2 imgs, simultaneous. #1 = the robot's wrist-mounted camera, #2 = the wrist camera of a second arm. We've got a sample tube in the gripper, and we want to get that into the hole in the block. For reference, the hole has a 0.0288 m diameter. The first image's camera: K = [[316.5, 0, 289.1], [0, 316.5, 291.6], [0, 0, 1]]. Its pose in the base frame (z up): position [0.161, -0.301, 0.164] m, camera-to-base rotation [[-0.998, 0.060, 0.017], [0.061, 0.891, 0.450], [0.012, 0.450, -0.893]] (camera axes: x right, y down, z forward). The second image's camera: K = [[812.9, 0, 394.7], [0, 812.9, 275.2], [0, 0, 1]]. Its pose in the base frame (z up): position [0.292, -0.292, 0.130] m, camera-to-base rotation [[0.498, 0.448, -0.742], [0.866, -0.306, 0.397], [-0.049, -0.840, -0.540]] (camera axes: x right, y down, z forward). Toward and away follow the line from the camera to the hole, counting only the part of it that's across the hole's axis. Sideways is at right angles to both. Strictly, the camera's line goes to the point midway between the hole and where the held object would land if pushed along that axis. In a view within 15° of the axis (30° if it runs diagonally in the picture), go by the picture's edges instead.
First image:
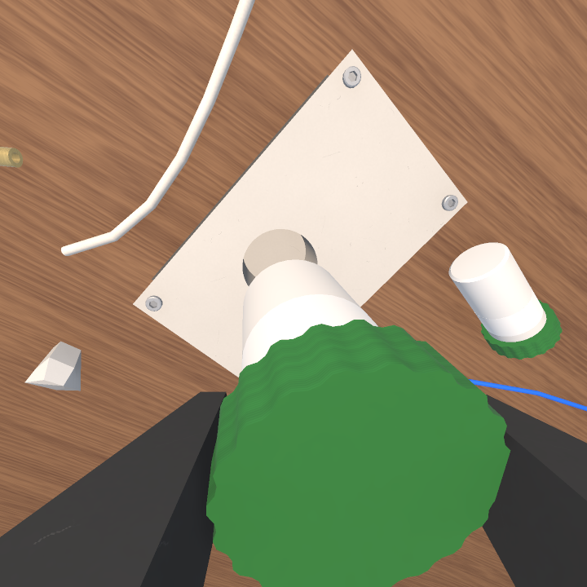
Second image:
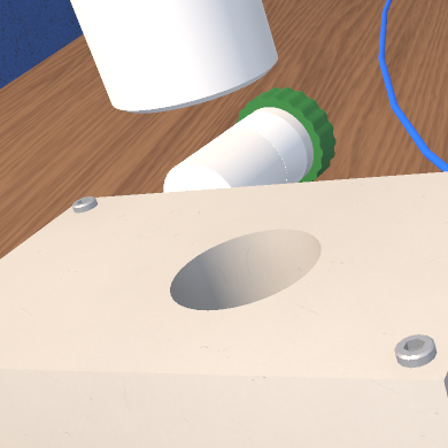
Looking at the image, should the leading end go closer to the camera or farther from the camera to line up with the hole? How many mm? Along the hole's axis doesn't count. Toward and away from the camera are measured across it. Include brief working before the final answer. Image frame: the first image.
The first image: leading end at (293, 307), hole at (280, 267)
The second image: leading end at (197, 84), hole at (245, 266)
Let g be the gap along the axis, d the offset away from the first image's camera, and s the offset to the right in the first image
s ≈ -1.0 mm
In the first image it looks 11.8 mm out along the axis: 0.28 g + 0.96 d + 0.01 s = 11.8
In the second image it looks 31.1 mm out along the axis: 0.9 g + 0.2 d + 0.38 s = 31.1
Solving: g = 34.5 mm, d = 2.2 mm
Answer: closer, 2.2 mm
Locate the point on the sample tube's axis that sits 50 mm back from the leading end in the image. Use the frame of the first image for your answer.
(346, 446)
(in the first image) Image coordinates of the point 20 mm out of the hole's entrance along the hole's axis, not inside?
(287, 283)
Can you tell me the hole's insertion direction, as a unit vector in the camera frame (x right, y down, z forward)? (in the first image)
[-0.13, -0.33, 0.93]
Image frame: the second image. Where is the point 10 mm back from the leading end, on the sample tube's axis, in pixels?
(177, 24)
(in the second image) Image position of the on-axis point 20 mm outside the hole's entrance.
(210, 168)
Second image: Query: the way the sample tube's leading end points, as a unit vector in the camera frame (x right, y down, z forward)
[0.21, 0.85, 0.48]
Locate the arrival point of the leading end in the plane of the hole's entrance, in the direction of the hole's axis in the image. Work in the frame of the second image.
(258, 261)
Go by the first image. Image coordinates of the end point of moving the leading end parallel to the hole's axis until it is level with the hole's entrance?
(280, 273)
